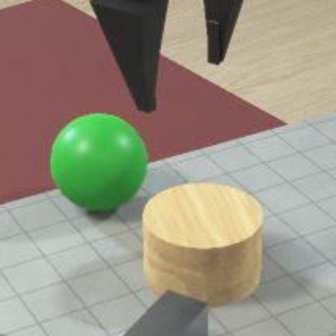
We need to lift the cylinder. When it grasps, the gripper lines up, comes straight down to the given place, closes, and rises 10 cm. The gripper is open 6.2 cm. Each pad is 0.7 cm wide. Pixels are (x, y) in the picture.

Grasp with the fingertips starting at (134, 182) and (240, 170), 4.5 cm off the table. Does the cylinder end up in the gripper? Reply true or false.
false
